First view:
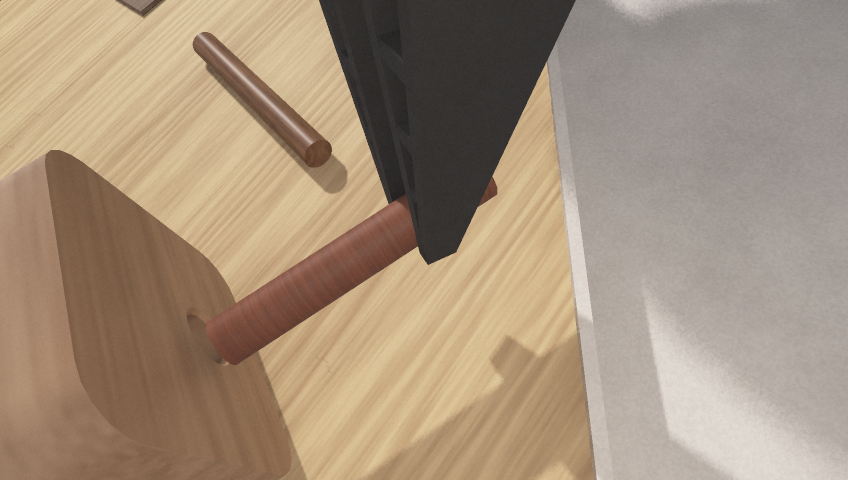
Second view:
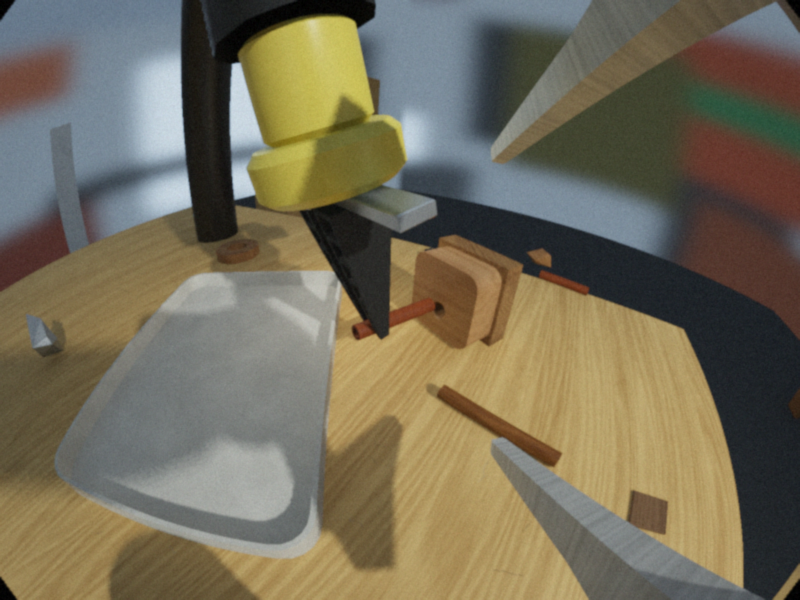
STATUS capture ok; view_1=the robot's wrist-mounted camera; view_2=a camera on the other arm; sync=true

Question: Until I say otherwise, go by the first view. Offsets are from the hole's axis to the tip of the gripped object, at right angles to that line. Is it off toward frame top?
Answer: No
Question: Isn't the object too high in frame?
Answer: No
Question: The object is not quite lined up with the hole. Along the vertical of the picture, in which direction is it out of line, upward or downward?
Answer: Downward
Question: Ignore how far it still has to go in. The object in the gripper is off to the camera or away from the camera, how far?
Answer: To the camera, 5.8 mm.
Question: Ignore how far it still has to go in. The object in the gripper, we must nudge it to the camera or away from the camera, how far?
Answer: Away from the camera, 5.8 mm.
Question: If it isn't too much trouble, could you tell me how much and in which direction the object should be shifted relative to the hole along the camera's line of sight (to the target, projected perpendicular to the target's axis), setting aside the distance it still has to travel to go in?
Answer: 5.8 mm away from the camera
